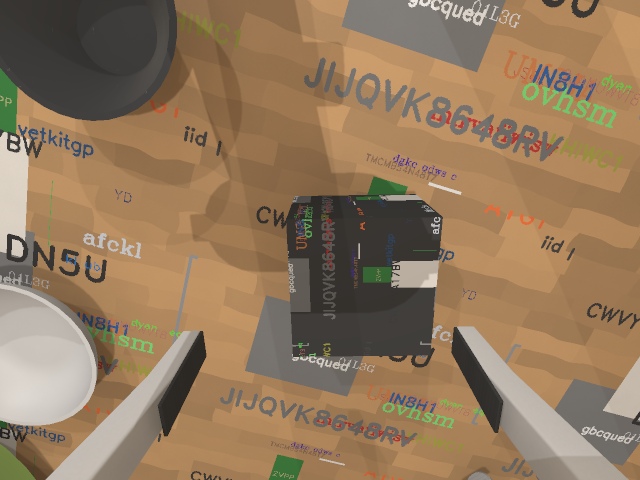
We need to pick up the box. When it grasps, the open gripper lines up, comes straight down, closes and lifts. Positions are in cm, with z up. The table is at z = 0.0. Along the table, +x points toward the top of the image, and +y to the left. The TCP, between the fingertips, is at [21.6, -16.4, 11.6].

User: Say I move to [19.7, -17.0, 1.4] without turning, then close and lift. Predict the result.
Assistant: A finger hits the box on the way in.
